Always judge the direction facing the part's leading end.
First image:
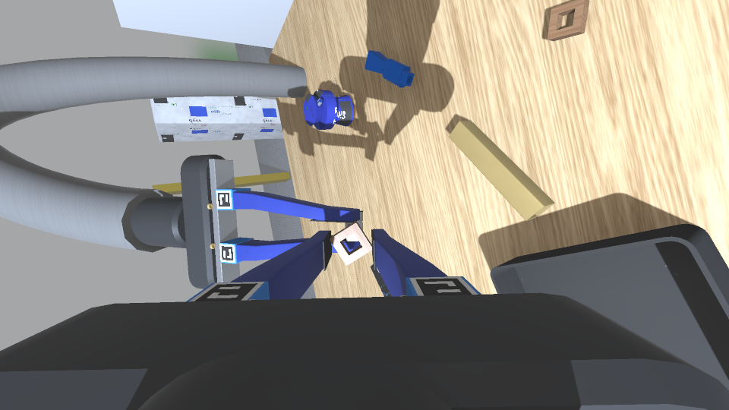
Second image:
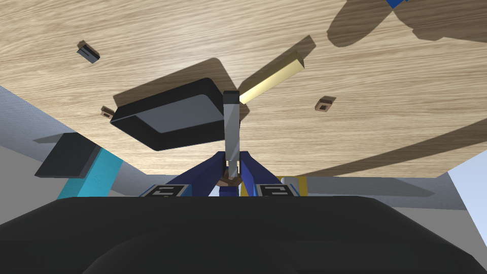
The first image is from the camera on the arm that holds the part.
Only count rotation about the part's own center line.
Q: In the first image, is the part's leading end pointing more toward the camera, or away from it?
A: Away

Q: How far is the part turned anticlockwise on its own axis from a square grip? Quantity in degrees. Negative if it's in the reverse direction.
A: -31
